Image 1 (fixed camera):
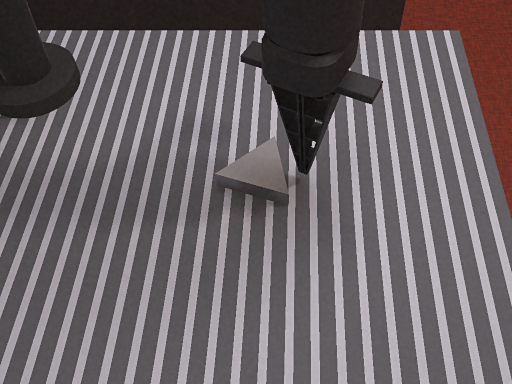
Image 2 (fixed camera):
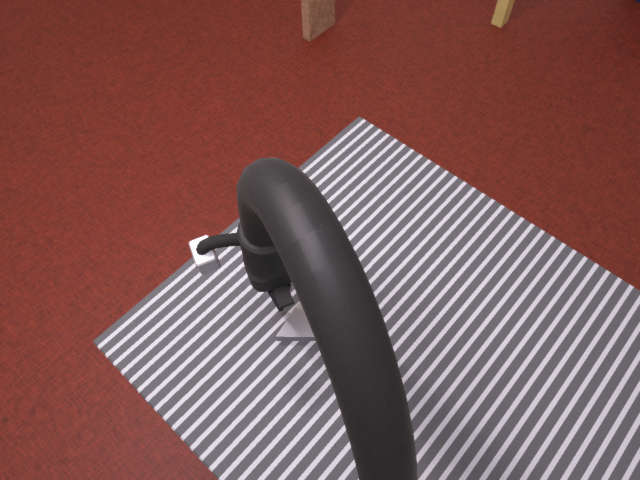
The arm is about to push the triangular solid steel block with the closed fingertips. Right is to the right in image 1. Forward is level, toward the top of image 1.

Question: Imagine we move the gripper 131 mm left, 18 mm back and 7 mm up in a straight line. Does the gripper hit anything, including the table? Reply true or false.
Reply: true
